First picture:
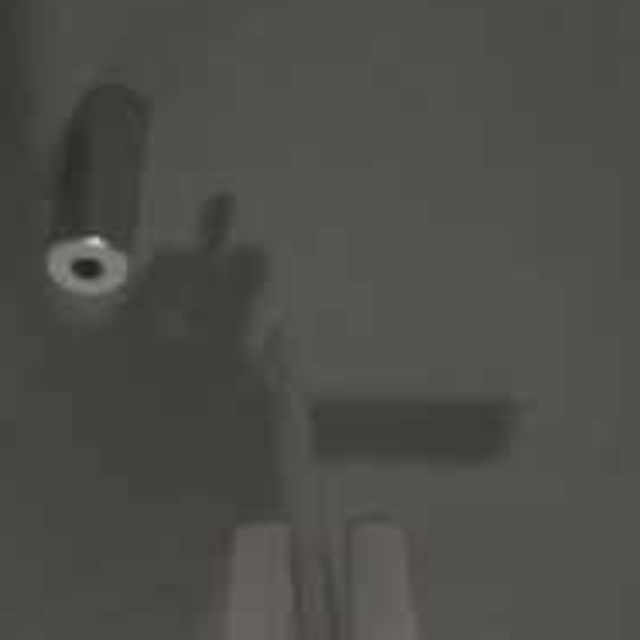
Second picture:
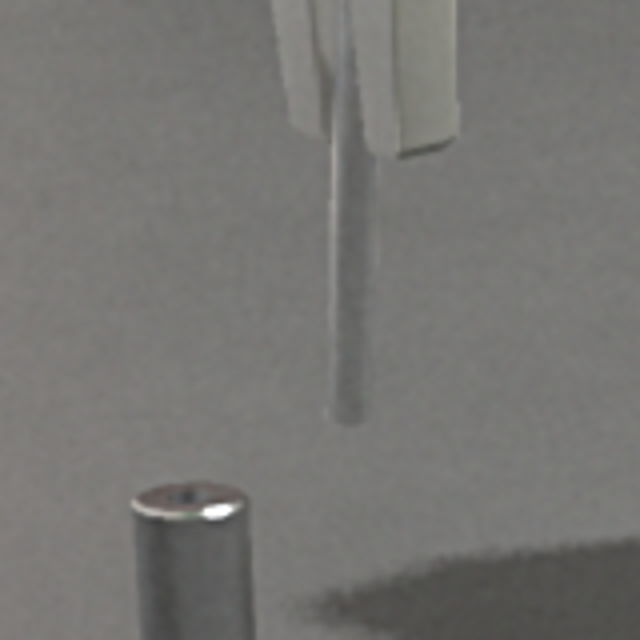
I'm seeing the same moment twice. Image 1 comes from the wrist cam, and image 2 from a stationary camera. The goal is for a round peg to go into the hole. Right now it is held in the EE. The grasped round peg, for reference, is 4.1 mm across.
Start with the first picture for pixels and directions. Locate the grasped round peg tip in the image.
[279, 334]
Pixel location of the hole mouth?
[87, 268]
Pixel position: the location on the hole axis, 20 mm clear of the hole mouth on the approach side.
[68, 405]
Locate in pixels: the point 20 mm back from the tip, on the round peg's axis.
[300, 488]
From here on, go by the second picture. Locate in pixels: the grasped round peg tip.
[350, 417]
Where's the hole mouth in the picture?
[190, 497]
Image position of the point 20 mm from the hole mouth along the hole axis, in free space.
[179, 283]
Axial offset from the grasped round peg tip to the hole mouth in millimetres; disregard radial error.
11.8 mm
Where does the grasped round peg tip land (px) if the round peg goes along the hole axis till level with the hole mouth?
[356, 548]
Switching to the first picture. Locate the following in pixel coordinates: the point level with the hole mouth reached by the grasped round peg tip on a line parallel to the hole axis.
[281, 255]
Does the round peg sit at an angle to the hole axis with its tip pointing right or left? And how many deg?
7 degrees left
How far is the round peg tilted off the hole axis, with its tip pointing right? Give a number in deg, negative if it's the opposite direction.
-7
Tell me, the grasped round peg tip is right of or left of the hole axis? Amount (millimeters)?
23.3 mm right
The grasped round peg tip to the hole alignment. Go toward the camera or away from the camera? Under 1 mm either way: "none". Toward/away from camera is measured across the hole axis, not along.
Away
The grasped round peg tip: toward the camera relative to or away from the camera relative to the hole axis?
Toward
